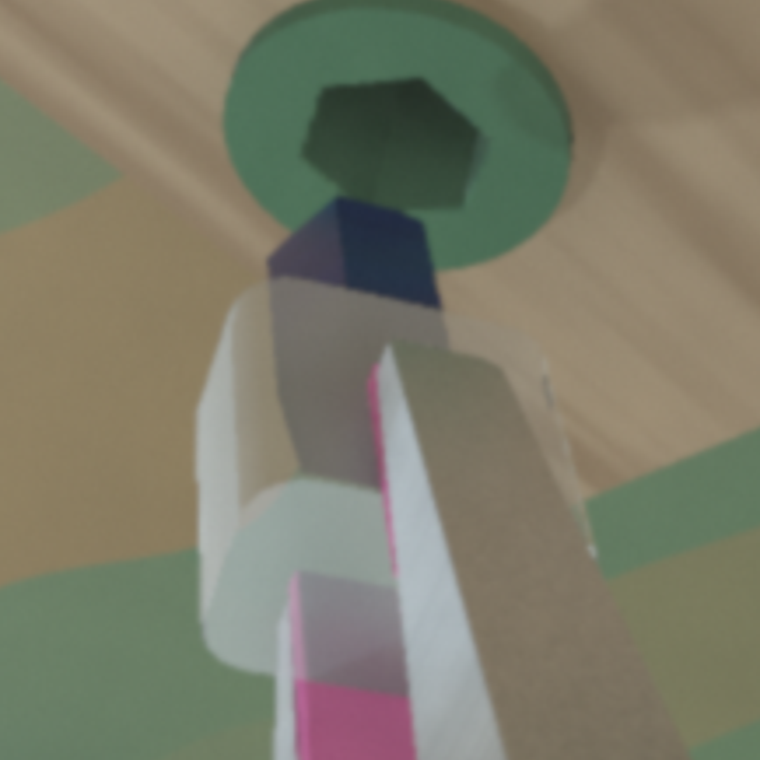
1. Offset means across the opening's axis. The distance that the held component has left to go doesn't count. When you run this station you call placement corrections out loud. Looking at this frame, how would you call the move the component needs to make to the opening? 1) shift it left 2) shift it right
2

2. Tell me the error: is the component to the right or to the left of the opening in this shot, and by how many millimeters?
To the left, 2.0 millimeters

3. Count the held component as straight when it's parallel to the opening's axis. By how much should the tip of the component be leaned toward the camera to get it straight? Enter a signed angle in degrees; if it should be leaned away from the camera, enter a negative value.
17.3°

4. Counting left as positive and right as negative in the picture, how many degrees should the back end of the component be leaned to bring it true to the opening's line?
11.5°
